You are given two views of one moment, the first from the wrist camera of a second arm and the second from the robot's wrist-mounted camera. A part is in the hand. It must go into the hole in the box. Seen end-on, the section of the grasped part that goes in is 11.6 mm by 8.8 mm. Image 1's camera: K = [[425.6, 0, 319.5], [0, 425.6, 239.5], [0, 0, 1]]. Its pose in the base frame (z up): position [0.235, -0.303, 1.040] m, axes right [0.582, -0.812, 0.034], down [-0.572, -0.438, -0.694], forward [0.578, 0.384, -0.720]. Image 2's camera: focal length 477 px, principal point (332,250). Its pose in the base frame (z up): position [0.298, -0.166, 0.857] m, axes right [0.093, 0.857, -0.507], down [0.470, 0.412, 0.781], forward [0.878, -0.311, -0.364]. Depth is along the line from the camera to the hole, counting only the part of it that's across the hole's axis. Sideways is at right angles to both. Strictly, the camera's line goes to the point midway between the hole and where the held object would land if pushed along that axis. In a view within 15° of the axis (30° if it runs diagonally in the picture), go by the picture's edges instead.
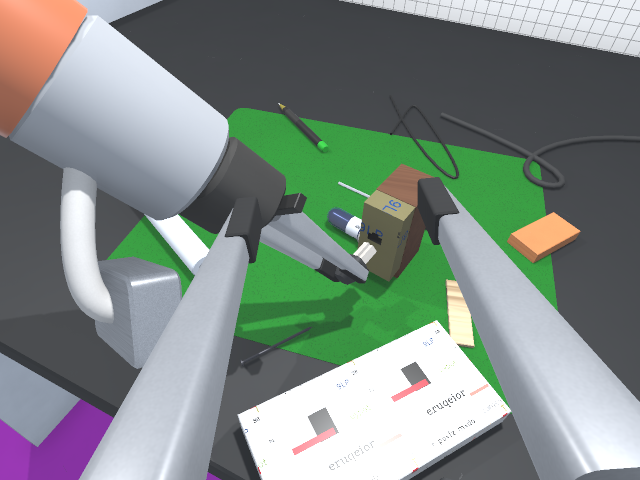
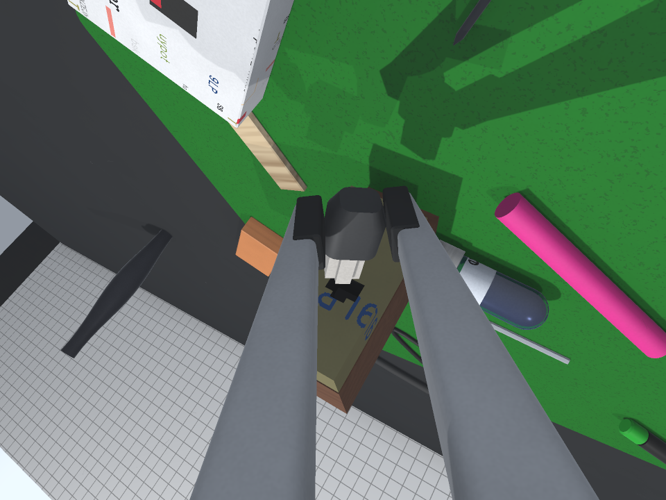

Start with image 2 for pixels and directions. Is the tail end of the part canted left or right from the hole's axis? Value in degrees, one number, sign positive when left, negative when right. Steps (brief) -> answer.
Tip at (341,270)
30 mm back along its center line: (357,210)
If it were straight, that would be at (333,225)
The difference has a component of 26.9 px right
At about 3.47 px/mm, that's 26.9 / 3.47 = 7.8 mm
Its tail end leans asin(7.8 / 30) = 15° that way, so its tip points left
Answer: -15
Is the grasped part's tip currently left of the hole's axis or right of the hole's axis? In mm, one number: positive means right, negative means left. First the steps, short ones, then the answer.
Tip at (341,270), hole at (344,286)
Gap along the axis ≈ 8.9 mm
Pushed straight in, it lands at (343,281)
Its miss has a component of 0.9 px left
Scale that way ≈ 2.81 px/mm
Offset = 0.9 / 2.81 = 0.3 mm
Answer: -0.3
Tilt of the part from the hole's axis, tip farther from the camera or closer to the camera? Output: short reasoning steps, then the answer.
Tip at (341,270)
30 mm back along its center line: (357,210)
If it were straight, that would be at (333,225)
The difference has a component of 12.6 px farther from the camera
At about 2.95 px/mm, that's 12.6 / 2.95 = 4.3 mm
Its tail end leans asin(4.3 / 30) = 8° that way, so its tip points closer to the camera
Answer: closer
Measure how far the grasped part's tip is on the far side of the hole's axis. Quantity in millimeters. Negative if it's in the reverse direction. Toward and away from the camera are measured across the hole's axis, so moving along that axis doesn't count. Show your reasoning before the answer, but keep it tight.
Image 2: tip at (341,270), hole at (344,286)
Image 1: tip at (370,247), hole at (374,238)
Let g be the gap along the axis, d the offset away from image 2's camera, and s the offset to the right in image 2
s ≈ -0.3 mm
In image 2 it looks 5.3 mm out along the axis: 0.41 g + 0.91 d = 5.3
In image 1 it looks 7.2 mm out along the axis: 0.76 g + 0.32 d + 0.57 s = 7.2
Solving: g = 8.9 mm, d = 1.8 mm
Answer: 1.8
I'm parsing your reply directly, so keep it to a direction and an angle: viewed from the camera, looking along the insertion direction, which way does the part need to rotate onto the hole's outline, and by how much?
clockwise 34°
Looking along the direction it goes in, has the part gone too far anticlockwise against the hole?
Yes
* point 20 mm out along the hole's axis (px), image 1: (361,253)
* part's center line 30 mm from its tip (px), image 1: (345,275)
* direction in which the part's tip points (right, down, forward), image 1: [0.65, -0.69, 0.31]
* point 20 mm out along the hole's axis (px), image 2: (340,260)
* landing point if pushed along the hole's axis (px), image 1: (375,240)
